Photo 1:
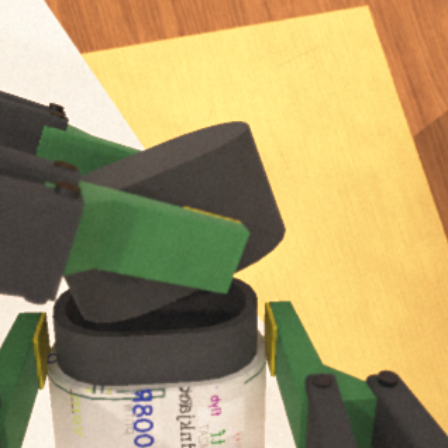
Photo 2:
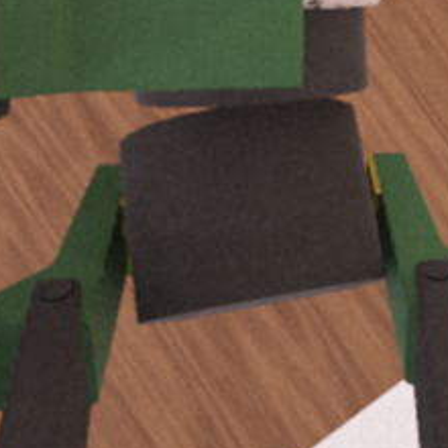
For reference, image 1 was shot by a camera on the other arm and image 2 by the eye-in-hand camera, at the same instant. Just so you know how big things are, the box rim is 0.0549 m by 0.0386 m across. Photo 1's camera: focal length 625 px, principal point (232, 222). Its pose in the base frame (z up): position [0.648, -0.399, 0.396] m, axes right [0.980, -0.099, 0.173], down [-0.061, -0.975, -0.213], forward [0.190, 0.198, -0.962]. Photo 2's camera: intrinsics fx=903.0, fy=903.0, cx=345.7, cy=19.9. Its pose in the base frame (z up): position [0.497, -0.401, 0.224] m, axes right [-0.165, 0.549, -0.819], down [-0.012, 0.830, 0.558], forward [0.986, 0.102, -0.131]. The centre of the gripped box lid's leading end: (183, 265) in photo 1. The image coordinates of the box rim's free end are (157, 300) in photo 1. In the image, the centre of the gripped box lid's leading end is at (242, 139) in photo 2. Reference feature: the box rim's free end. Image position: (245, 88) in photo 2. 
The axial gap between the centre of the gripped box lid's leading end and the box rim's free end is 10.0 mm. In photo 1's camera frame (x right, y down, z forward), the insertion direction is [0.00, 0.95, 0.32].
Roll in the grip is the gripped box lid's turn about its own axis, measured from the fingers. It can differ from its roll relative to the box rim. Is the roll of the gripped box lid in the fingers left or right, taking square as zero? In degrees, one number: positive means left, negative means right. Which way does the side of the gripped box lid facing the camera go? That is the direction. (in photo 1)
-1
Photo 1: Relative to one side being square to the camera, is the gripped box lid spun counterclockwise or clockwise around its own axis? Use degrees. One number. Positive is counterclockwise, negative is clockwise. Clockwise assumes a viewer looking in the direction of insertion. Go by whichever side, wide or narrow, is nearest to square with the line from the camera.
+4
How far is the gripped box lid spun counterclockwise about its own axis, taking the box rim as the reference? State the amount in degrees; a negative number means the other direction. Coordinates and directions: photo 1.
+10
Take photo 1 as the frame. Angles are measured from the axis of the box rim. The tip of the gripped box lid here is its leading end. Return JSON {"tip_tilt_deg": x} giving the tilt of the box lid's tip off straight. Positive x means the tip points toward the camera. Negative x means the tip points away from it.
{"tip_tilt_deg": 2}
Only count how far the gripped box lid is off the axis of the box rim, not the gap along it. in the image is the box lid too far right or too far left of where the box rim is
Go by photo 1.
too far right
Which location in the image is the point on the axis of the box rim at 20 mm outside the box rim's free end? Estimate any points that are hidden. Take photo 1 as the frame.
(154, 231)
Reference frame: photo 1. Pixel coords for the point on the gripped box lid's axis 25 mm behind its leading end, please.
(147, 180)
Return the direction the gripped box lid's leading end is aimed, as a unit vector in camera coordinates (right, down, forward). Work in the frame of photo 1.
[0.34, 0.89, 0.30]
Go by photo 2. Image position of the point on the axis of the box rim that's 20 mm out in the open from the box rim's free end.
(252, 199)
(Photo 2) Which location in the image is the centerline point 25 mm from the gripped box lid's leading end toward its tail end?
(262, 276)
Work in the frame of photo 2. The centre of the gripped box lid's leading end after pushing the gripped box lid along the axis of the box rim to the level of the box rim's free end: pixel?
(238, 85)
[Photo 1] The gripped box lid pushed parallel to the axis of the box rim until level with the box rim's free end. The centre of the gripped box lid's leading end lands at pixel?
(183, 299)
